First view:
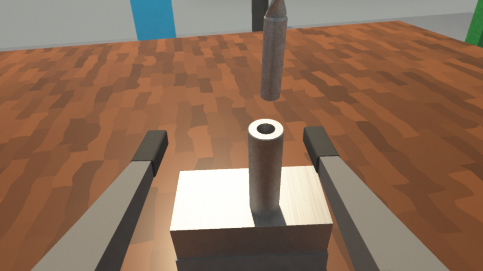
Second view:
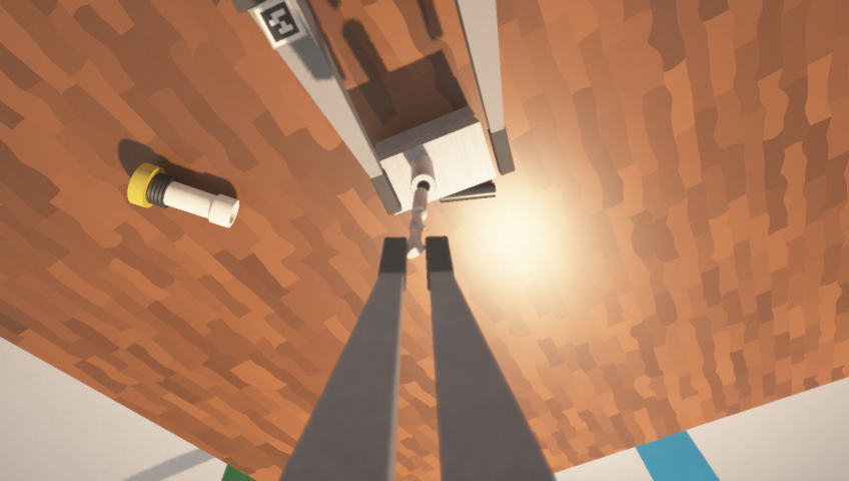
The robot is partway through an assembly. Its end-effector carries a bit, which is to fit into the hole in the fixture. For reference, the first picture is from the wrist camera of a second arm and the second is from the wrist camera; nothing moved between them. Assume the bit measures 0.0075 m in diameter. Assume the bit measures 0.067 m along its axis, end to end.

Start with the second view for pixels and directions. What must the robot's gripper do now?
Tilt the bit's back end 2° right, pivoting on its leading end. Move the bit 1.5 mm right and 1.3 mm farther from the camera. Then slide it straight in.

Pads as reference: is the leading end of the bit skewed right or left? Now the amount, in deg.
2° right

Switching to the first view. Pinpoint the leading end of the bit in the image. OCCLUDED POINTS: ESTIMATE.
(269, 97)

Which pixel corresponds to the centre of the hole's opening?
(265, 128)

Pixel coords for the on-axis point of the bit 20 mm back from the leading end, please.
(273, 46)

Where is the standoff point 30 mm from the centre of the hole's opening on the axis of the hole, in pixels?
(267, 60)

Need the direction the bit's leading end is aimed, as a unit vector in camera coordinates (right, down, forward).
[-0.01, 0.78, 0.63]

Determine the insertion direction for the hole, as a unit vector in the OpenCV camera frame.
[0.03, 0.79, 0.61]

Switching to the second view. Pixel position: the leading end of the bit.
(421, 193)

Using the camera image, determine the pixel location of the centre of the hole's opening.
(423, 186)

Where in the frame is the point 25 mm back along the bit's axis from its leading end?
(419, 210)

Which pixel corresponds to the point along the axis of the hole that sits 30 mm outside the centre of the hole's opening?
(424, 205)

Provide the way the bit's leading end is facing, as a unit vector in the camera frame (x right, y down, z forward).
[0.02, -0.44, 0.90]

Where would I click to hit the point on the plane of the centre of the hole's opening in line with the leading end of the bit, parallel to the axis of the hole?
(420, 184)

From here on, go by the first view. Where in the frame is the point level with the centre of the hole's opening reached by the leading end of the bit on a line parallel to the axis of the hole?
(268, 131)

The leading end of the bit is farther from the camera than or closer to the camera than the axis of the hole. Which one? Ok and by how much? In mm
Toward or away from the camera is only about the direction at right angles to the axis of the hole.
1.6 mm closer

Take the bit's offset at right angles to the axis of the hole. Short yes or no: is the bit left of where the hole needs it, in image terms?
No

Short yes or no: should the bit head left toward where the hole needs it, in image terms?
Yes
